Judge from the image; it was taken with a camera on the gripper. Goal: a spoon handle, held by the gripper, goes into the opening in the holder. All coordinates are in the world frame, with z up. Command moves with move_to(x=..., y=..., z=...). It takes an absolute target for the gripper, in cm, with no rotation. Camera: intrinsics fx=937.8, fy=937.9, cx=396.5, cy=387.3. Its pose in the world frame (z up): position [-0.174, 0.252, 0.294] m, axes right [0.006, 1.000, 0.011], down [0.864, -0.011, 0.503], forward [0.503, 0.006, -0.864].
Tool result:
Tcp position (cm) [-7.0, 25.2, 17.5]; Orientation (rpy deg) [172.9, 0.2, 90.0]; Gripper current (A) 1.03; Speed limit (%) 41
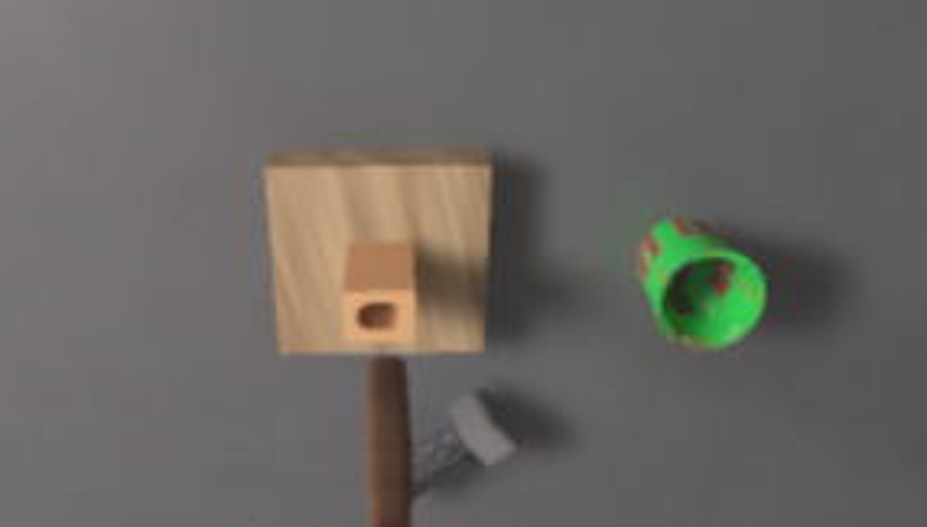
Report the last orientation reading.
[172.9, 0.2, 90.0]

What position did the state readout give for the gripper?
[-7.0, 25.2, 17.5]

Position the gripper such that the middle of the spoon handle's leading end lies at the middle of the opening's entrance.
move_to(x=-7.2, y=25.0, z=15.2)
